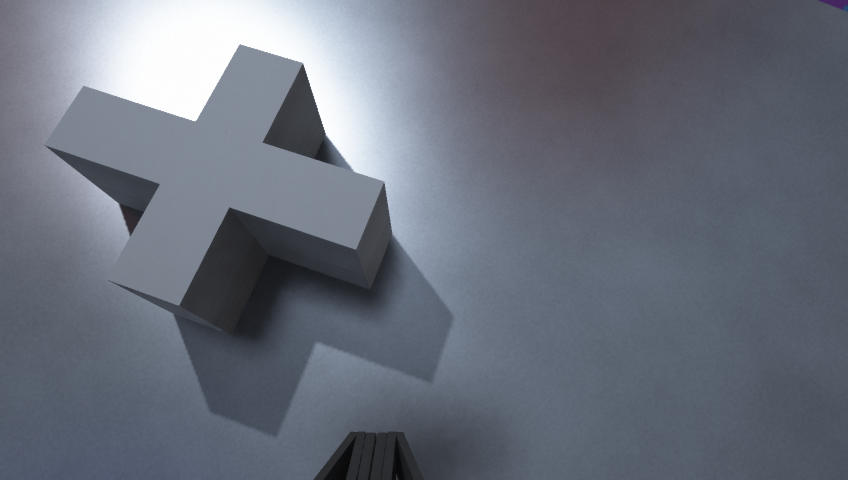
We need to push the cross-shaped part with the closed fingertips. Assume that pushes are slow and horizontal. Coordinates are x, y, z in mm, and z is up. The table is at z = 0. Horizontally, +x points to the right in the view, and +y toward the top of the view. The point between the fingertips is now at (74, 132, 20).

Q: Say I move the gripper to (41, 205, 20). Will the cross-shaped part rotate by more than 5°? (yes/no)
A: yes
